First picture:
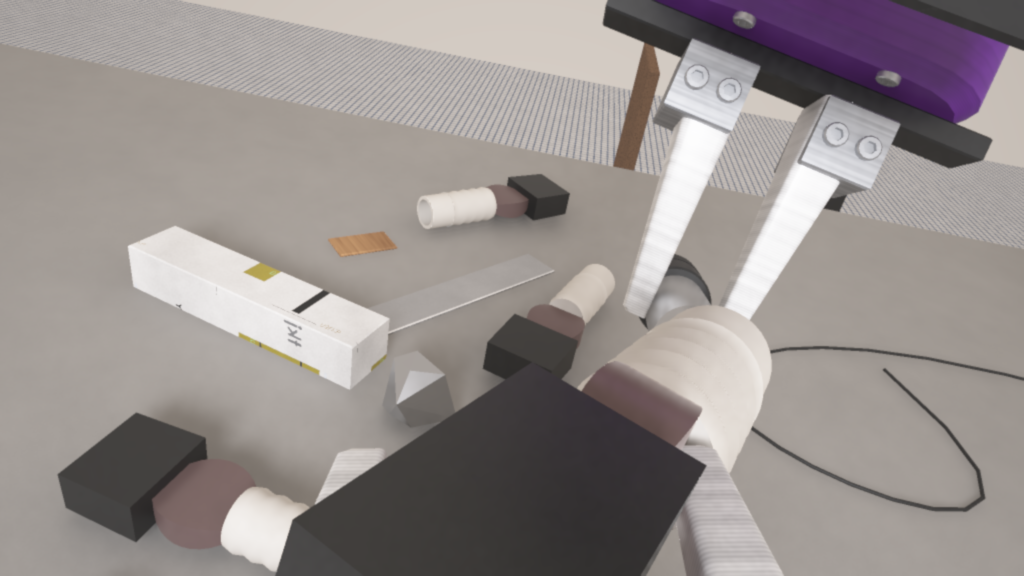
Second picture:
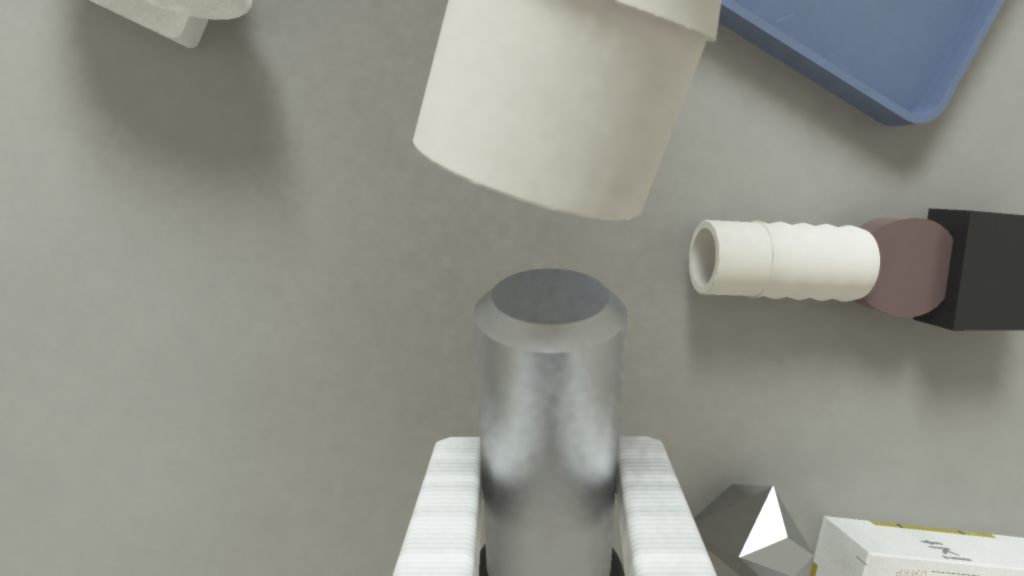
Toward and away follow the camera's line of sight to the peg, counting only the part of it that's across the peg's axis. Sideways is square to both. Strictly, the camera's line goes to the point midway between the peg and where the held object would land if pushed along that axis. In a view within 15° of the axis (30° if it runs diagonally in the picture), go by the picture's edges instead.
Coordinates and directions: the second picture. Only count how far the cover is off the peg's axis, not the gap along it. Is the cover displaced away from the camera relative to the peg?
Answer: No
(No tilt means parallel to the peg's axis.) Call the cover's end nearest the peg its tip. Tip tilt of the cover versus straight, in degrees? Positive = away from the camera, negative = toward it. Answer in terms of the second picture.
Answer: -7.6°
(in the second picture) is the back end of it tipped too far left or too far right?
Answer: right
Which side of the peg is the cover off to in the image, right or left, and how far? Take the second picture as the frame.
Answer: Left, 2 mm
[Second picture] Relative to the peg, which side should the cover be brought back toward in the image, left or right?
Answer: Right
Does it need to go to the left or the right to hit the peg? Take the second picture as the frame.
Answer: right
